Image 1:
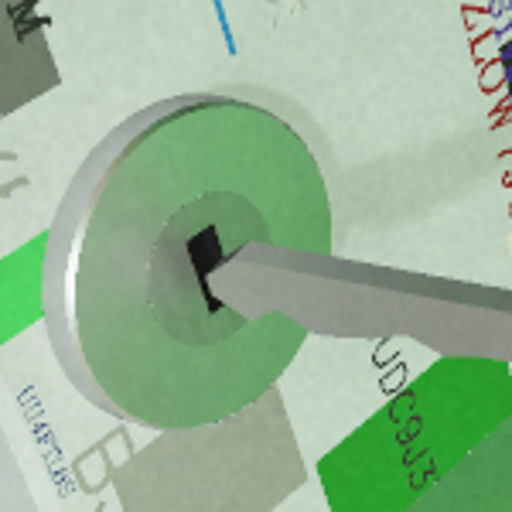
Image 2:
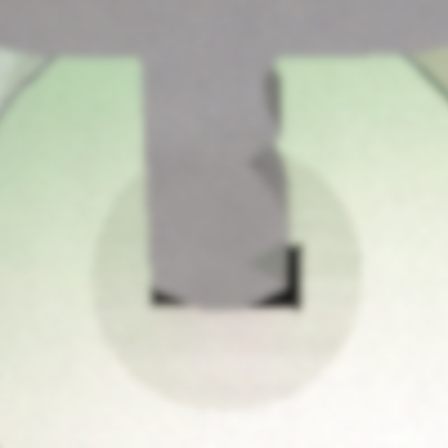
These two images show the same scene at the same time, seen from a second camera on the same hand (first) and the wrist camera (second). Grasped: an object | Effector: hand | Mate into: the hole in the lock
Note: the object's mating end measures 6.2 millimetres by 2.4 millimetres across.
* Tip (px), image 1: (217,276)
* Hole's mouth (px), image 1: (211,269)
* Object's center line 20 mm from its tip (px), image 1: (448,321)
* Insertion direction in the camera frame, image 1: [-0.83, -0.23, 0.50]
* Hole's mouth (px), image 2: (227,275)
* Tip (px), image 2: (221,284)
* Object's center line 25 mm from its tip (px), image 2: (221,54)
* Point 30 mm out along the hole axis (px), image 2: (170,141)
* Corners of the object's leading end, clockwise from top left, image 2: (200,259), (242,259), (242,310), (200,310)
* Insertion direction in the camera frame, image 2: [0.06, 0.30, 0.95]
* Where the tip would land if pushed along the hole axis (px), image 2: (223,289)
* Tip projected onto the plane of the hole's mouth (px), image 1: (205,272)
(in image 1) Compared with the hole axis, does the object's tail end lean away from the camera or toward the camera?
Away
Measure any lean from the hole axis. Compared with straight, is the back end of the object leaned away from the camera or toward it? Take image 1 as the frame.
Away from the camera
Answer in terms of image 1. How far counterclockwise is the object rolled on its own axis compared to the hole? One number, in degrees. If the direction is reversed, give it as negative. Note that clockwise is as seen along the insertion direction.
+3
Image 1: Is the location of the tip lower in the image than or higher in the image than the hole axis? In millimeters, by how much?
Lower, 0.4 mm
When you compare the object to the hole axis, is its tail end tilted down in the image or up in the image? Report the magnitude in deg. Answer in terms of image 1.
Up, 6°
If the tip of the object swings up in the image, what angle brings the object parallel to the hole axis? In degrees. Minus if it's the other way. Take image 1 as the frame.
+6
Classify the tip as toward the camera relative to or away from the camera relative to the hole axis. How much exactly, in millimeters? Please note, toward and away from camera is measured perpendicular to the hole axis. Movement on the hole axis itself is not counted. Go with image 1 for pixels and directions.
Toward, 0.5 mm
